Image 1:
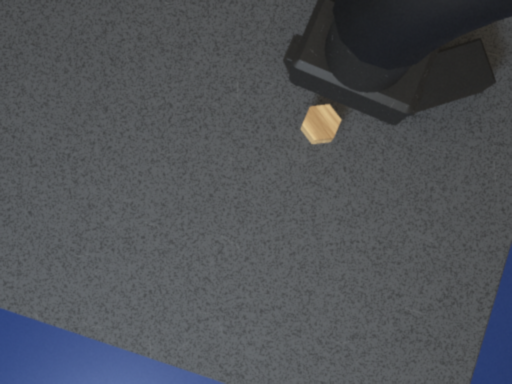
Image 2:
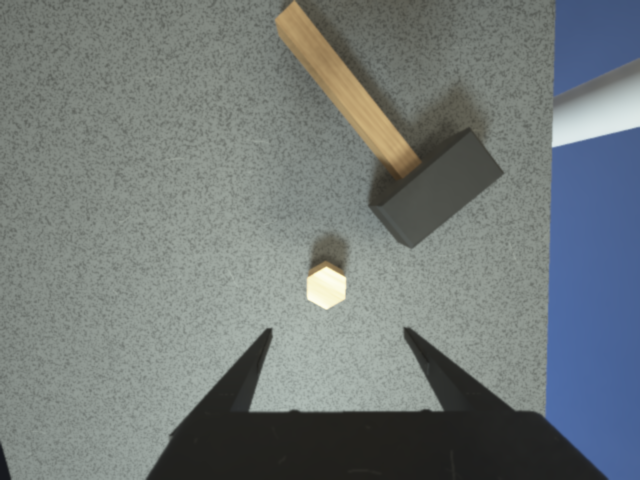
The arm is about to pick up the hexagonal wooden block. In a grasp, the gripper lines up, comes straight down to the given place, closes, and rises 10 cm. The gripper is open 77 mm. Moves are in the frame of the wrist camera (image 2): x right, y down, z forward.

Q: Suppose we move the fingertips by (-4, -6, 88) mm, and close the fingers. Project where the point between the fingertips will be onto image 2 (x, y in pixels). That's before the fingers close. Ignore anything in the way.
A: (327, 293)

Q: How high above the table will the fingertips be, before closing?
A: 32 mm

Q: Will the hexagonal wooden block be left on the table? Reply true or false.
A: true

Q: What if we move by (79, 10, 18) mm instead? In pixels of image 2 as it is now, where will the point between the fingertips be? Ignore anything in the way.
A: (456, 337)

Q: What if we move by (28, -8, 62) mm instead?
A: (367, 296)

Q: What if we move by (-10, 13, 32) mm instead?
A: (321, 335)

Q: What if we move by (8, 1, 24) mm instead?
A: (346, 321)
